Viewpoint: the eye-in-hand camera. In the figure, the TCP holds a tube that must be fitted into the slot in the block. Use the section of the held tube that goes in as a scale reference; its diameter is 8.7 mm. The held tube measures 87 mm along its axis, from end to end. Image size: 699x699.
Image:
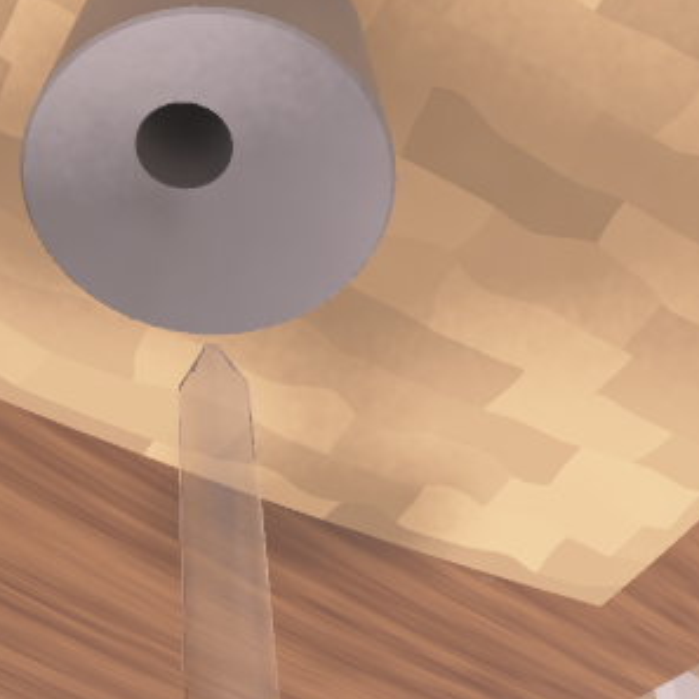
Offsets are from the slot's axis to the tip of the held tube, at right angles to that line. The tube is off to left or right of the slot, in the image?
Right
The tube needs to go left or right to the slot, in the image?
Left
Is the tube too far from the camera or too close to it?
Too far from the camera, by 20 mm.
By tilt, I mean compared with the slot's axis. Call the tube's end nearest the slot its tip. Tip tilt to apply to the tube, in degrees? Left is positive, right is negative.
-6°
